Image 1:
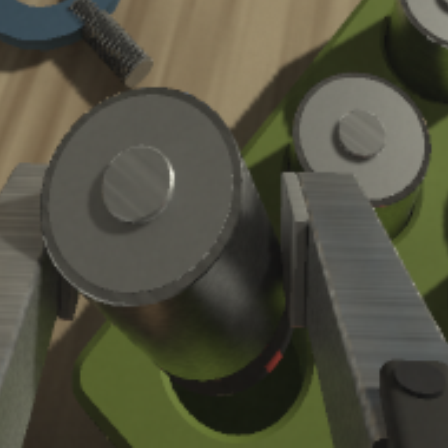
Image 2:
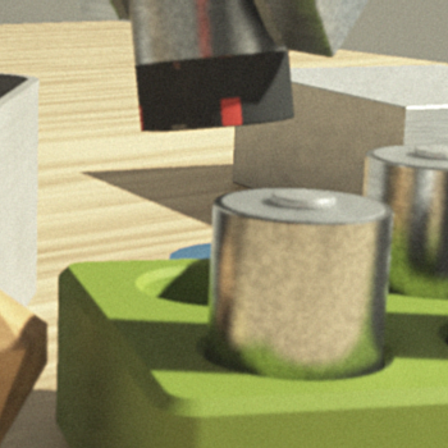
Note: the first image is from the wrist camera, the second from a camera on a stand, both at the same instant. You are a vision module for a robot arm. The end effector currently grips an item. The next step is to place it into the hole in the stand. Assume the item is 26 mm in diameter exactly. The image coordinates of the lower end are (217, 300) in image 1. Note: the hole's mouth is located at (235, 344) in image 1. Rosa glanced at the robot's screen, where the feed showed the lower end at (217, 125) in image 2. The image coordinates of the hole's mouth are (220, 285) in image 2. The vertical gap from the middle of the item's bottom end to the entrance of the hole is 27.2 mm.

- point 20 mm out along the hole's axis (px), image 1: (234, 317)
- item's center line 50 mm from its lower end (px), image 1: (139, 185)
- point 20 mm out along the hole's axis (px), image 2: (225, 170)
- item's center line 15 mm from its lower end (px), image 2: (209, 35)
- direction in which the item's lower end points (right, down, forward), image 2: [0.09, 0.98, 0.15]
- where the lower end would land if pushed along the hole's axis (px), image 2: (210, 281)
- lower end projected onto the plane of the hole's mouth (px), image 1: (221, 339)

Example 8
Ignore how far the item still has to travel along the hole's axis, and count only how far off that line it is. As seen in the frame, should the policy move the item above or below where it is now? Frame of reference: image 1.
Below

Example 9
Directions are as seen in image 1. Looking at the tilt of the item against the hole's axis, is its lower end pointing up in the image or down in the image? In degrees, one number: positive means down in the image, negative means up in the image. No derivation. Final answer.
+1.0

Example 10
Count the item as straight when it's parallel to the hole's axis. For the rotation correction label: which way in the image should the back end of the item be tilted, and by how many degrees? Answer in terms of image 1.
Right, 9.5°

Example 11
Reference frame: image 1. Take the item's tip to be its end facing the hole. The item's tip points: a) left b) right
b

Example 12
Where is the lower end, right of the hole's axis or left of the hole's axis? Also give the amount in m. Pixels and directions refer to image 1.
left, 0.0026 m

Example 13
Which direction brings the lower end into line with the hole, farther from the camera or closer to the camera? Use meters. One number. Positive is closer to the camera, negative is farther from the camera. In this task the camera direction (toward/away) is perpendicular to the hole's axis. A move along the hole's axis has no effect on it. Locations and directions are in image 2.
+0.0021

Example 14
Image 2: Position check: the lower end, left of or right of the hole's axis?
left

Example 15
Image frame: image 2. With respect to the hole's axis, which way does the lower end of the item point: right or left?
right
